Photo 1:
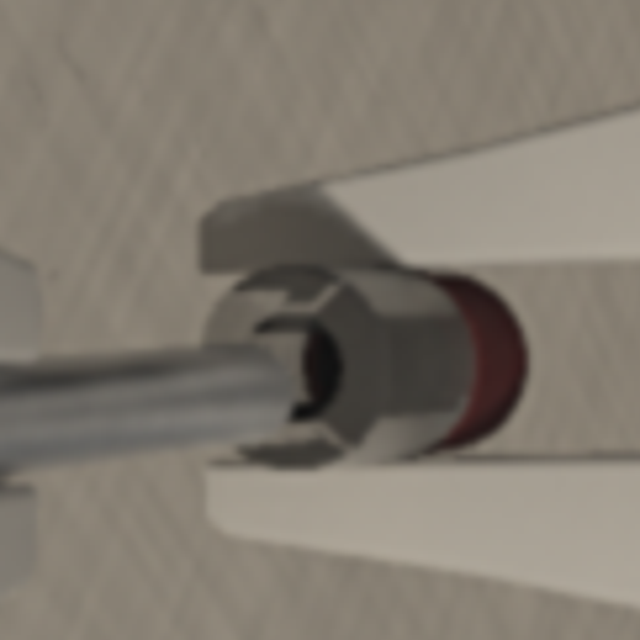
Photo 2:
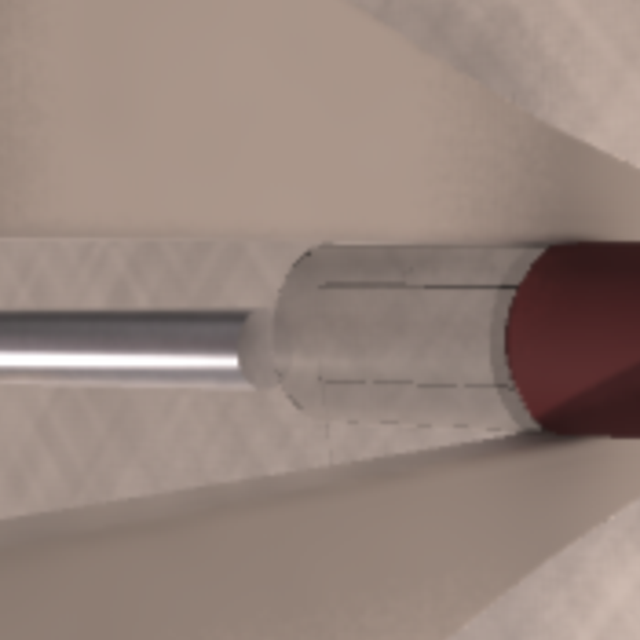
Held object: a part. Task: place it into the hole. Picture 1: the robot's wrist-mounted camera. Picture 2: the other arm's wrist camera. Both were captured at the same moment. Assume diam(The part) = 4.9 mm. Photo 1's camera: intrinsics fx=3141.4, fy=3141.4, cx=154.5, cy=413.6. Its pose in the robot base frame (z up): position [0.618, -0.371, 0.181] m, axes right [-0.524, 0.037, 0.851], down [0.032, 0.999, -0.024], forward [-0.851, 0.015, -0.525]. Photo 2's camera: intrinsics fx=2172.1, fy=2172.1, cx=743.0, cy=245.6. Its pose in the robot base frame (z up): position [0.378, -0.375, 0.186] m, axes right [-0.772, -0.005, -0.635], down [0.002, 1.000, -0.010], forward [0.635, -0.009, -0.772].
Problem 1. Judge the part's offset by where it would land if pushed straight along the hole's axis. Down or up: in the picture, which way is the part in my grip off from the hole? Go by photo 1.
down

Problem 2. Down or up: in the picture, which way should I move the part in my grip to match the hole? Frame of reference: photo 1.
up

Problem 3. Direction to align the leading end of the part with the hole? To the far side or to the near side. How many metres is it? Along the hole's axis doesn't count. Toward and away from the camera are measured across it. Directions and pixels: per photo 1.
near side, 0.0004 m

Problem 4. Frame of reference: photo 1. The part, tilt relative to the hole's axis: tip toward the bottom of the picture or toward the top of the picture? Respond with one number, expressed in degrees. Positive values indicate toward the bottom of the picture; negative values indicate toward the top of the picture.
-1
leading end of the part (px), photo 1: [247, 392]
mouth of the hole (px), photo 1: [289, 368]
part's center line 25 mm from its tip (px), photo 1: [35, 414]
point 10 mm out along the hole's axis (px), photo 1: [219, 371]
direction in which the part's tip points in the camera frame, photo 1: [0.38, -0.04, 0.92]
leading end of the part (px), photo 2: [265, 348]
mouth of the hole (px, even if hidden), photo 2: [329, 332]
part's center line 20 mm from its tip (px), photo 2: [33, 346]
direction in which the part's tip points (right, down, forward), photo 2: [0.86, -0.02, -0.51]
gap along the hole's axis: 0.0053 m
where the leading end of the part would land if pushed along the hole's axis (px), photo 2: [333, 351]
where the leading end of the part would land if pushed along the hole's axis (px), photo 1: [283, 390]

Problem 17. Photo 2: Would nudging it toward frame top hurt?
No

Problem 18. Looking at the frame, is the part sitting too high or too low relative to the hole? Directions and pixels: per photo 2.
Too low
